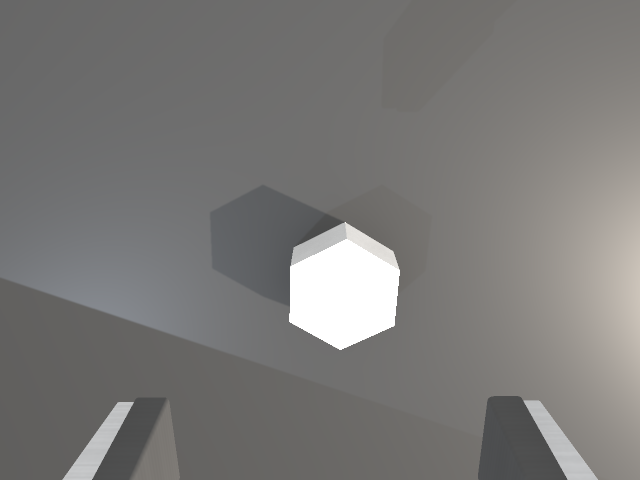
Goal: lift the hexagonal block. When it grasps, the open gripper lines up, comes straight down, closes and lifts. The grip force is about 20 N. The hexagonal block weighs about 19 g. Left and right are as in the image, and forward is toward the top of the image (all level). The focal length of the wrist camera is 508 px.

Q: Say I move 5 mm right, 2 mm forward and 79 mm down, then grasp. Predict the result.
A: It's held firmly, and lifts cleanly.
